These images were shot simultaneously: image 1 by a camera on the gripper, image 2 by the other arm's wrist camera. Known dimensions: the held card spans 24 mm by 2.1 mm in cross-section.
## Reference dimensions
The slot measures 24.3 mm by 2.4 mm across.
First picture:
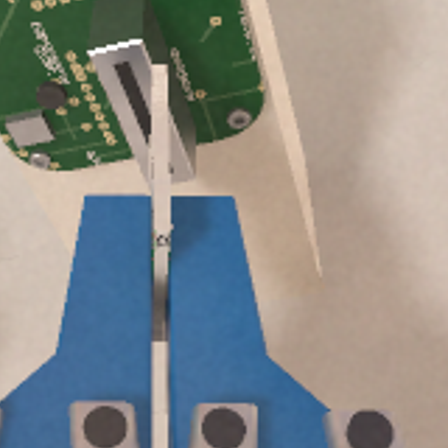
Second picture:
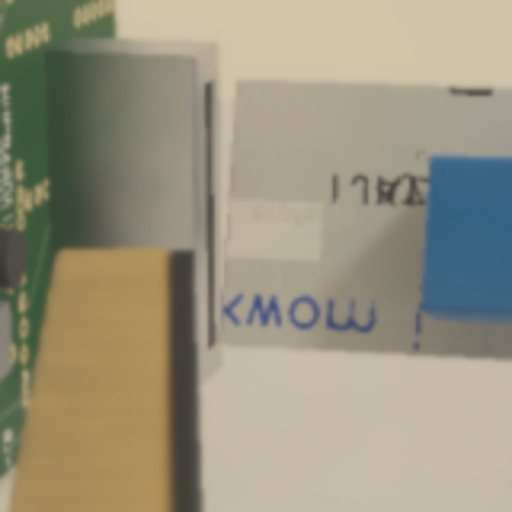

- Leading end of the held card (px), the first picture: (157, 125)
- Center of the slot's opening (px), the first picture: (145, 121)
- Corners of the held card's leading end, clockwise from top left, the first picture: (152, 63), (167, 63), (161, 178), (149, 178)
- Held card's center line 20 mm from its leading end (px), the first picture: (158, 221)
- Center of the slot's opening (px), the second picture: (210, 215)
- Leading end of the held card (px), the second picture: (230, 212)
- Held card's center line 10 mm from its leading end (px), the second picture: (339, 216)
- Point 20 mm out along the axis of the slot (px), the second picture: (430, 225)
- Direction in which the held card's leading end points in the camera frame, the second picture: [-0.97, -0.04, 0.22]
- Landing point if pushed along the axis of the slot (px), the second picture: (216, 211)
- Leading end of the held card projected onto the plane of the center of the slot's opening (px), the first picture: (157, 119)
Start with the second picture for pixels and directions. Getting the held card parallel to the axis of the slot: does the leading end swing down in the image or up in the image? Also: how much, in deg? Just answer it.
0 deg
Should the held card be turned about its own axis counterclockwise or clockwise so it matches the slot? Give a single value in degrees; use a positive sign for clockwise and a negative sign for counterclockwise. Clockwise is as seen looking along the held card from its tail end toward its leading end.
-19
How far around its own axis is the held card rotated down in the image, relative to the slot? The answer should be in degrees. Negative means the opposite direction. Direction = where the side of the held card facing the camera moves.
-19
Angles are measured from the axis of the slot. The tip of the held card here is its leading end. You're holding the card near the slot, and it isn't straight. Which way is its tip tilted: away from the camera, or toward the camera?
toward
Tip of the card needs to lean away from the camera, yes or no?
Yes
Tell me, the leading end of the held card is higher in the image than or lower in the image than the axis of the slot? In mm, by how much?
0 mm
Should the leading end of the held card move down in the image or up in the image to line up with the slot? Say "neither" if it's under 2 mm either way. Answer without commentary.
neither
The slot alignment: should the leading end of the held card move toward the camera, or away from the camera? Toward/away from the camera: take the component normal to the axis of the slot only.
Toward
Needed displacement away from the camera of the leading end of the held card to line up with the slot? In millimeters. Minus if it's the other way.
-2
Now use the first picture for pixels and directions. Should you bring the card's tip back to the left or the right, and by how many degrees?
The right, 2°
